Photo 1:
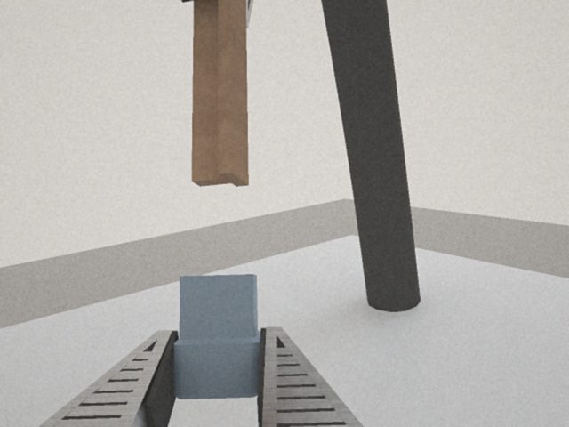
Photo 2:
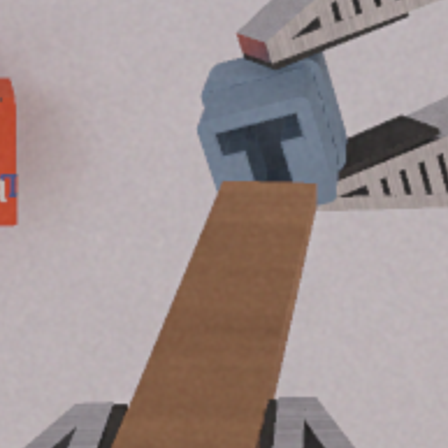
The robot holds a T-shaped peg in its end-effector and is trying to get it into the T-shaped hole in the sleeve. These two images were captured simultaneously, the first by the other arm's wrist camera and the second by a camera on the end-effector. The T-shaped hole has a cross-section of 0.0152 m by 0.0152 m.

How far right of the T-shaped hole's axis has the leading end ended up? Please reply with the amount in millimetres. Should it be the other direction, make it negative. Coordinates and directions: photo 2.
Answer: +2.4

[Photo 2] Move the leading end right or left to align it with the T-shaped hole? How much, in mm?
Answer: Left, 2.4 mm

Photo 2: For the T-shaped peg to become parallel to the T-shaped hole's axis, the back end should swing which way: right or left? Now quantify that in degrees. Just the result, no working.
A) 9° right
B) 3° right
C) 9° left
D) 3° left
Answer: B

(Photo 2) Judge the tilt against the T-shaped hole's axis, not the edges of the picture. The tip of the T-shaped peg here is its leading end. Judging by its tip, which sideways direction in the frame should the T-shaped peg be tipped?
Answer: Left

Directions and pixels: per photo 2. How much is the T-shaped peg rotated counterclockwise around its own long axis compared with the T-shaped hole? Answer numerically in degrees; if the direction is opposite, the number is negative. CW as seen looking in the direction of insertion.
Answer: -15

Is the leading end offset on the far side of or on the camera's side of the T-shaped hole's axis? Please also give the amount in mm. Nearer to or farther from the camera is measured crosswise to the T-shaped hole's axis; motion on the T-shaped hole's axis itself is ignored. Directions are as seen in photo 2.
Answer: Camera's side, 1.0 mm

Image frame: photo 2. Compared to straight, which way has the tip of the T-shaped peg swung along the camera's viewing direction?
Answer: Toward the camera

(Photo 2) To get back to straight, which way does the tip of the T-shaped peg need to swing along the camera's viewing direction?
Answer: Away from the camera
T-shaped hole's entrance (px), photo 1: (220, 275)
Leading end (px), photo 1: (218, 181)
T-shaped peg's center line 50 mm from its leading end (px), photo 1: (218, 36)
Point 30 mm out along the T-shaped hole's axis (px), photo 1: (219, 179)
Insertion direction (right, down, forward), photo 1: [0.03, 0.99, -0.15]
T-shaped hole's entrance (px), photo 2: (267, 162)
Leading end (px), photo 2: (270, 224)
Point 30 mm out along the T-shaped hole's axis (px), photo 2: (253, 230)
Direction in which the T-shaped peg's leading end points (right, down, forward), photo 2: [0.07, -0.34, 0.94]
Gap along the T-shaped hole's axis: 28.8 mm
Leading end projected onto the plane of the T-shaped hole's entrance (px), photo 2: (281, 160)
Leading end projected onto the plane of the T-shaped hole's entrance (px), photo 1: (218, 275)
